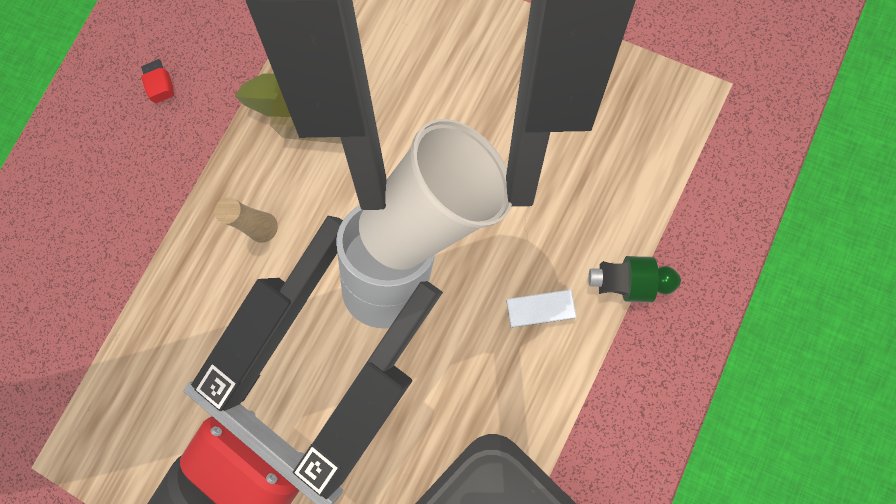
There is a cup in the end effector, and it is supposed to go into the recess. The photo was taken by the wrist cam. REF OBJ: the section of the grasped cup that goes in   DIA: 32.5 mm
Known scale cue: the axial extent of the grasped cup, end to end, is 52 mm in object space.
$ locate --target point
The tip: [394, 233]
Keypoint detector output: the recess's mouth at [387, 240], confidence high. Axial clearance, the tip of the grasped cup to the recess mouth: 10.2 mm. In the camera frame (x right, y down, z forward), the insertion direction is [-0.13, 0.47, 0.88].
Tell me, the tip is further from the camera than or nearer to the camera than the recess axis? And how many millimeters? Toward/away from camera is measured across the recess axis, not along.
Nearer, 2.4 mm

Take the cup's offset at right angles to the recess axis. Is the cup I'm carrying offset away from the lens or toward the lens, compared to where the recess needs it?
It's offset toward the lens.

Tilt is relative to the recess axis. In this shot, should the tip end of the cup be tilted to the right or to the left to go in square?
It should be tilted to the right.

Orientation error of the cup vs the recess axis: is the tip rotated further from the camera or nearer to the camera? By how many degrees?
Nearer, 1 degree

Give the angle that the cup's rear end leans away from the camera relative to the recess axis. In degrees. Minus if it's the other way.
1
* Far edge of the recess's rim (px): [390, 203]
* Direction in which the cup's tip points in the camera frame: [-0.56, 0.40, 0.73]
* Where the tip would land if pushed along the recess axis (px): [393, 245]
